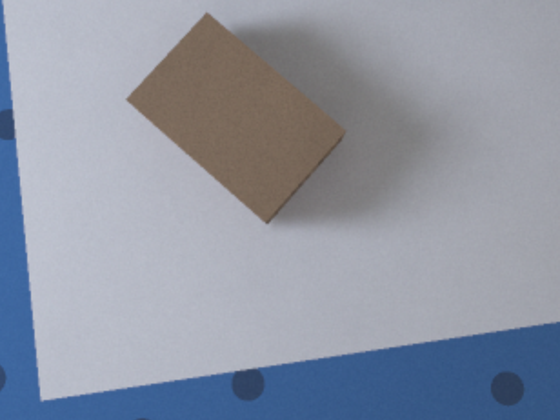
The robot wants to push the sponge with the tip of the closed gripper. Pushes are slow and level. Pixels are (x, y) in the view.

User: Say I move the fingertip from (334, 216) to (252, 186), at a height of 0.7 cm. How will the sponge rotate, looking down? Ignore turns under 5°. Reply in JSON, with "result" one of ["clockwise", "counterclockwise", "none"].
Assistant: {"result": "clockwise"}
